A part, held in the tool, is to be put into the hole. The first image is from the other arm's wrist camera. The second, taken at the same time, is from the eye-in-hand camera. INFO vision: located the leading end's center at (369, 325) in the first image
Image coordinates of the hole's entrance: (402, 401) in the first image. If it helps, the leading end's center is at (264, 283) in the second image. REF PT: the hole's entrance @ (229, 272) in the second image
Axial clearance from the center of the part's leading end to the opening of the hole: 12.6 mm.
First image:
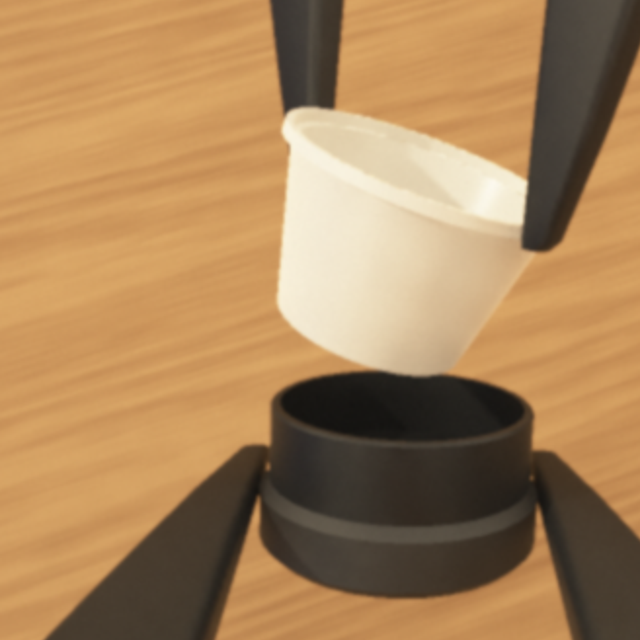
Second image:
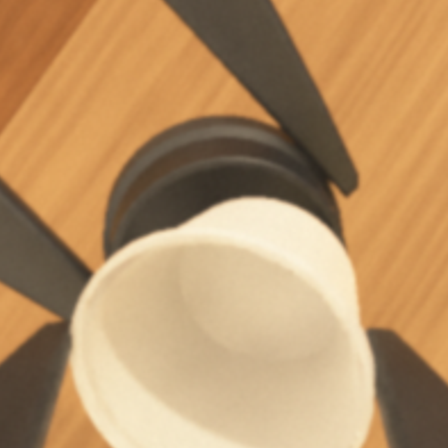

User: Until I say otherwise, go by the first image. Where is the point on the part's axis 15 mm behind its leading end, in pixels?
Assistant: (400, 243)

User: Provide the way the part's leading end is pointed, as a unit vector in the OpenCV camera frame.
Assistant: [-0.34, 0.88, 0.32]

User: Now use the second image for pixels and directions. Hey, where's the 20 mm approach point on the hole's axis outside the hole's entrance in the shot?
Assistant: (238, 323)

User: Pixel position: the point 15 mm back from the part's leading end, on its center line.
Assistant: (241, 328)

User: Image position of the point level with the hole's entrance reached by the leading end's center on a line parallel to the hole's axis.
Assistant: (256, 253)

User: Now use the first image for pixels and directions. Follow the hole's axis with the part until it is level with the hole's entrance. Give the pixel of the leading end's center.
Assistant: (366, 399)

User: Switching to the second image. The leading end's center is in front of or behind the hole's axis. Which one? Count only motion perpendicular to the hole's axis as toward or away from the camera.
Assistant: in front

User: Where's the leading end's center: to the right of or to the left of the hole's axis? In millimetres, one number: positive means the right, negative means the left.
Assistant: +6

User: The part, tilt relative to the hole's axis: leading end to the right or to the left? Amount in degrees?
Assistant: 20° right

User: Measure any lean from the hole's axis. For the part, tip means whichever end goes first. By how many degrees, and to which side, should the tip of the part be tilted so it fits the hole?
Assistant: 20° to the left

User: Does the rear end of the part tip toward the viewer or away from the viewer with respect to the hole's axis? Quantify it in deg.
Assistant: 0°

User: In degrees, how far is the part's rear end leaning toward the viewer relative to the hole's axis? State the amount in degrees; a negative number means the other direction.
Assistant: 0
